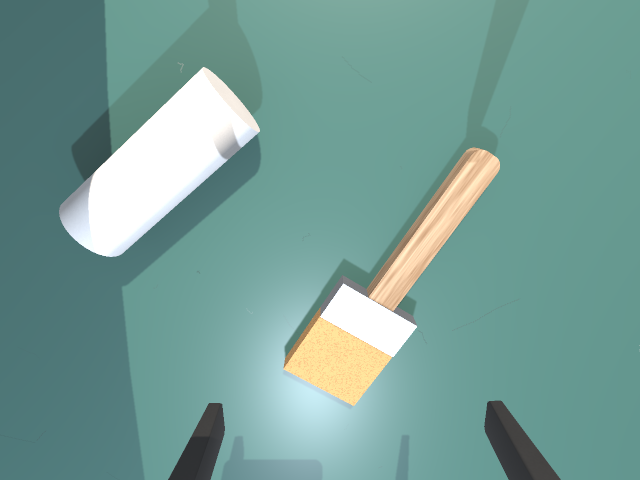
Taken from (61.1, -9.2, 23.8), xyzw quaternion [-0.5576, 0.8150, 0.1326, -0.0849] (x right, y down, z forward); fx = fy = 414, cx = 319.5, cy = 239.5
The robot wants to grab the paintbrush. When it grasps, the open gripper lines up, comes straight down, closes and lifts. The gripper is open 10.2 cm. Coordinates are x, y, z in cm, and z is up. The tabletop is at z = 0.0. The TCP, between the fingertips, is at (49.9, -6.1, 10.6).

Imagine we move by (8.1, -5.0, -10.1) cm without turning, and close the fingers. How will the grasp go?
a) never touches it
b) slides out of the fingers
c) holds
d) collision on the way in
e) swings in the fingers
d
